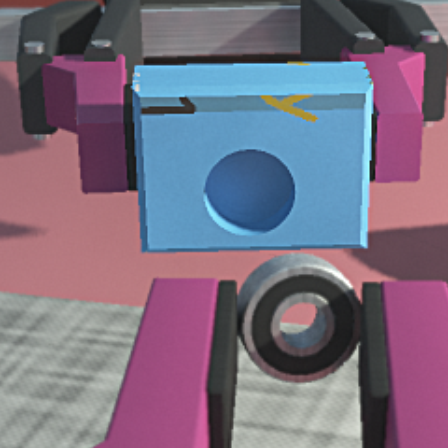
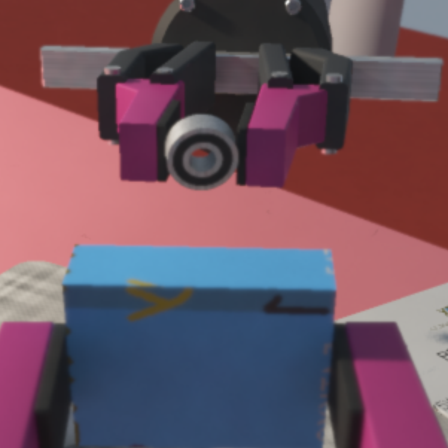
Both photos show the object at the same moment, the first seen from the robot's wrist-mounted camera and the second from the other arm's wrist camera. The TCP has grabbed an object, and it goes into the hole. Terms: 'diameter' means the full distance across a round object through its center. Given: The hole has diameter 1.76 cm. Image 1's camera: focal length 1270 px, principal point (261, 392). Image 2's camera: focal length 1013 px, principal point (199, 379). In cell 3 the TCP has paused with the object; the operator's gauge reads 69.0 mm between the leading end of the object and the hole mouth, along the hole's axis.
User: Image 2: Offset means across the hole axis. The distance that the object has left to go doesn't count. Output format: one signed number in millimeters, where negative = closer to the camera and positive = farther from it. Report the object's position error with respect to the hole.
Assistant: -8.2
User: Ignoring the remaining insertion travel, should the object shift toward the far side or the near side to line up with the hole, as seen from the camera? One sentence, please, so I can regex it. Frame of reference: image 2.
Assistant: It should shift toward the far side.
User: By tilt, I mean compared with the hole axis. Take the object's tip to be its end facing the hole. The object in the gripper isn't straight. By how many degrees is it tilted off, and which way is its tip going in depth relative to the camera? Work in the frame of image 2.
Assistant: 9°, tip away from the camera
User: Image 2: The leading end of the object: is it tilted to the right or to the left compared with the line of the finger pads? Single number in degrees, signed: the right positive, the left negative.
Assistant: +12
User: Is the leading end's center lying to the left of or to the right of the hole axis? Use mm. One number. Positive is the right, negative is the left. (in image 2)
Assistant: -4.4
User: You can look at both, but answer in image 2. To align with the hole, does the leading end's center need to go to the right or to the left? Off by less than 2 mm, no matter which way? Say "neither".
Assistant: right
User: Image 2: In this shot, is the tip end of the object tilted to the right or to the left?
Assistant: It's tilted to the right.
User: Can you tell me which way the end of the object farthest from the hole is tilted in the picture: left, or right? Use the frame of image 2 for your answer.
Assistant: Left
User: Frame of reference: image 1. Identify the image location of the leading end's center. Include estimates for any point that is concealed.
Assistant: (293, 311)
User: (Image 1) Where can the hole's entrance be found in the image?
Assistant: (249, 193)
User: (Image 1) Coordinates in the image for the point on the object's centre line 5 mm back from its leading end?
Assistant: (300, 322)
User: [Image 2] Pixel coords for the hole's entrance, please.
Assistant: (207, 343)
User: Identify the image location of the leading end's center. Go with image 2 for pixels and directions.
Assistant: (202, 160)
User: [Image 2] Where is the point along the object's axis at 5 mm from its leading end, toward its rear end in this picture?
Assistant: (200, 149)
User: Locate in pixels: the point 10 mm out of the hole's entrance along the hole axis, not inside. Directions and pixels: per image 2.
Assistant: (208, 316)
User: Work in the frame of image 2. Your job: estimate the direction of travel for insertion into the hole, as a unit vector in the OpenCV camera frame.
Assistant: [-0.04, 0.56, -0.83]
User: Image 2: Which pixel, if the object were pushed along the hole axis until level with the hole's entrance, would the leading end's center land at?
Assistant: (186, 302)
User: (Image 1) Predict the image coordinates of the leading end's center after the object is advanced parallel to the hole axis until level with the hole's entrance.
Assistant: (269, 150)
